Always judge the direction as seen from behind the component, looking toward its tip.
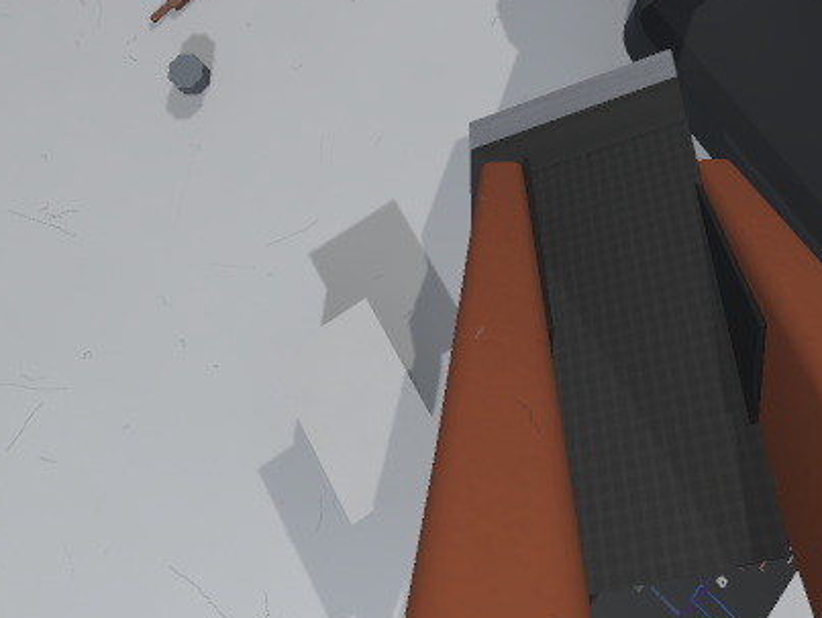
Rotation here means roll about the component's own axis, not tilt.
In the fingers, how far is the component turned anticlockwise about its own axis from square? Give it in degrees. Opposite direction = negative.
29
